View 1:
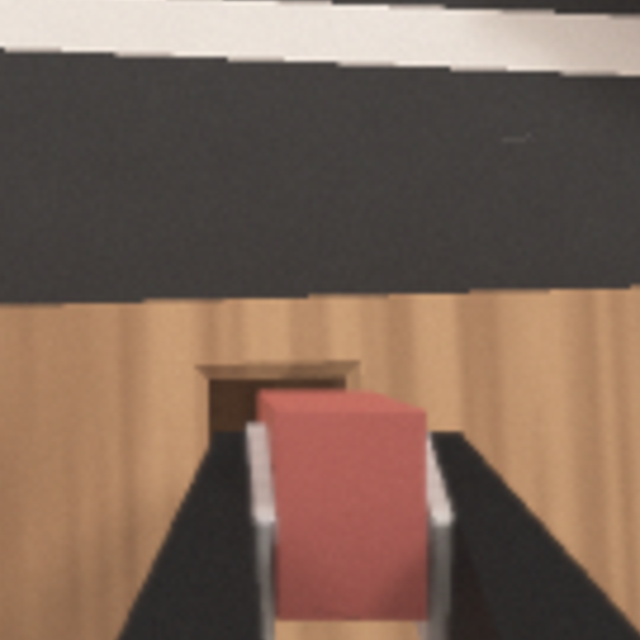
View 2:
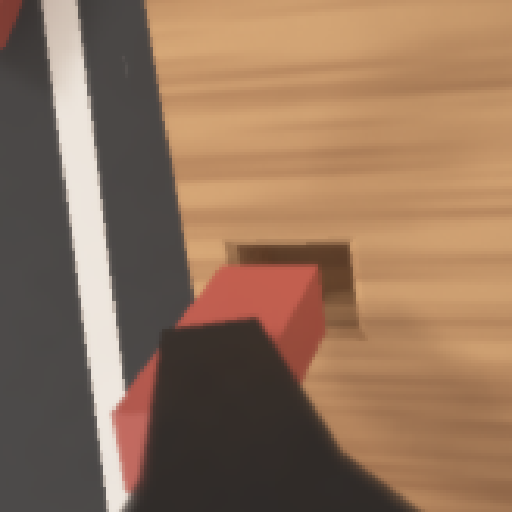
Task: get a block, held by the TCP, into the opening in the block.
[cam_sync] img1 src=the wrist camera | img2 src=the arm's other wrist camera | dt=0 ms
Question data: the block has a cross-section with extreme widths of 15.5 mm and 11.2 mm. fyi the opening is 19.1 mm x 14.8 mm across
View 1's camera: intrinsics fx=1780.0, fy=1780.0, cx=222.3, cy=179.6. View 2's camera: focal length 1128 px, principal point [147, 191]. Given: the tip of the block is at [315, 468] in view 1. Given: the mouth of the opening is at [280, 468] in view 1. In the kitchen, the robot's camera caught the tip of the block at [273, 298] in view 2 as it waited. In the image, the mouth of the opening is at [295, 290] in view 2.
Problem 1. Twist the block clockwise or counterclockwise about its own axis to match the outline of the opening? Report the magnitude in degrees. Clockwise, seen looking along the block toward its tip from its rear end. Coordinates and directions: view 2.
counterclockwise, 2 degrees

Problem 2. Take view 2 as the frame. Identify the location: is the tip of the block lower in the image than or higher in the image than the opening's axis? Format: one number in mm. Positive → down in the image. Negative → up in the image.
-3.0
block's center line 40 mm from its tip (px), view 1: [345, 507]
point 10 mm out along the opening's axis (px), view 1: [284, 471]
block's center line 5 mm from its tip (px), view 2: [265, 312]
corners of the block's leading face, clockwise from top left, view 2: [221, 265], [318, 265], [325, 332], [229, 330]
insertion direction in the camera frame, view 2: [0.38, -0.32, 0.87]
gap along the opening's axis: 10.6 mm
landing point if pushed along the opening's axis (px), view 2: [291, 272]
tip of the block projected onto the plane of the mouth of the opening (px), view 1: [309, 465]

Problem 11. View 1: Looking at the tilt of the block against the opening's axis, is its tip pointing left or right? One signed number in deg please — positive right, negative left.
0
